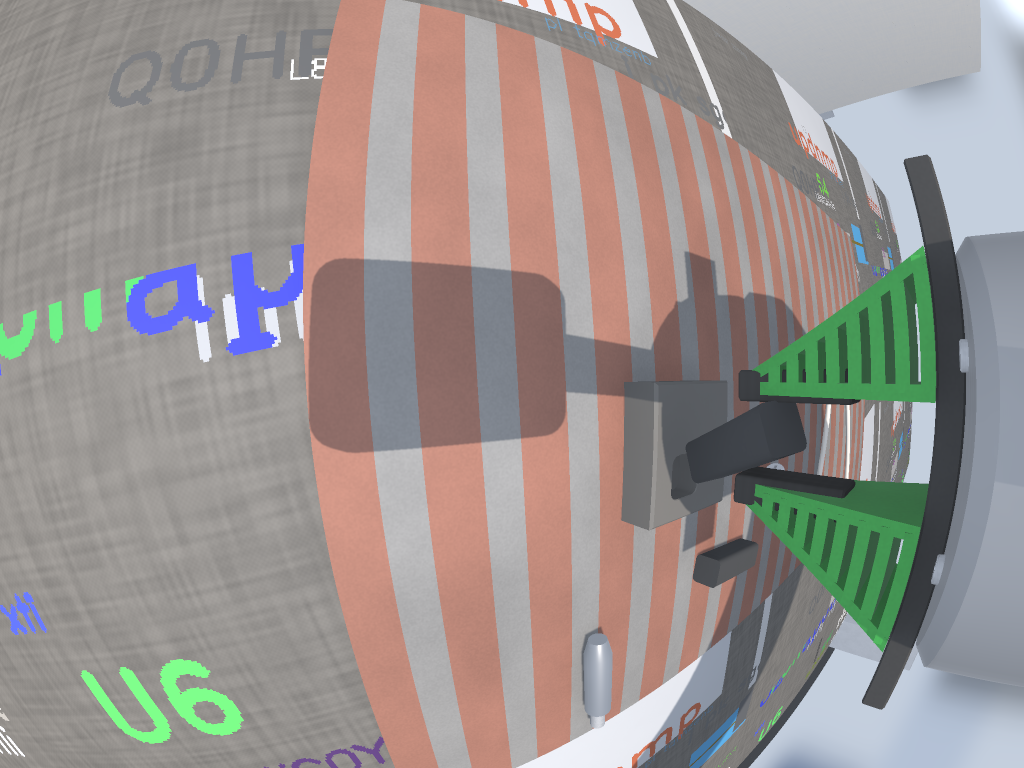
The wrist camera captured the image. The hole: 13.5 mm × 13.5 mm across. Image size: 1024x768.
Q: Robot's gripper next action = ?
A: Swing the gripped object's back end 15° down in the image and 29° farther from the camera, pivoting on its tip. Move the gripped object 6 mm down in the image and 6 mm farther from the camera. Then slide it straight in.
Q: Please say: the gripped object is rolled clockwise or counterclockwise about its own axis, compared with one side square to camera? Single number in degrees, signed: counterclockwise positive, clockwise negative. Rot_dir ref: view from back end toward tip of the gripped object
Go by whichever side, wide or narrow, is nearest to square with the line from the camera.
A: -8
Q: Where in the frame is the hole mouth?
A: (685, 475)
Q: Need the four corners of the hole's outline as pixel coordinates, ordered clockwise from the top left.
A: (673, 457), (699, 451), (696, 492), (670, 501)
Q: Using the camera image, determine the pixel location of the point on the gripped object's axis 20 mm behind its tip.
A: (747, 443)
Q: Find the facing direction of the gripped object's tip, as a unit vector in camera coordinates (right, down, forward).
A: [-0.08, 0.36, 0.93]
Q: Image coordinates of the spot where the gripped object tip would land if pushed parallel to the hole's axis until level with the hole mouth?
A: (678, 455)
